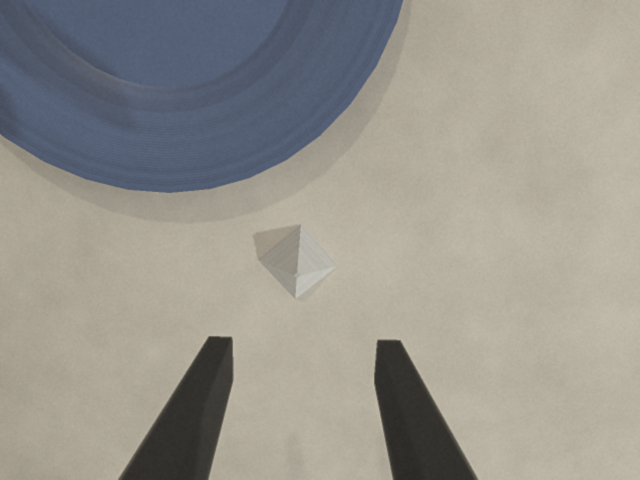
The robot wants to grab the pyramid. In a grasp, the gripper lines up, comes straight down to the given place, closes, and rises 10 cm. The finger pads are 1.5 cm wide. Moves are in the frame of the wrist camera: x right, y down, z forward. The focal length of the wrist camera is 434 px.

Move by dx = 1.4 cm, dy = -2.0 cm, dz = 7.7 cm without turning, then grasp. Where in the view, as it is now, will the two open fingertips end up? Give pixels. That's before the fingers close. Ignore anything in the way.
(294, 273) and (384, 275)

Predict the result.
A finger hits the pyramid on the way in.
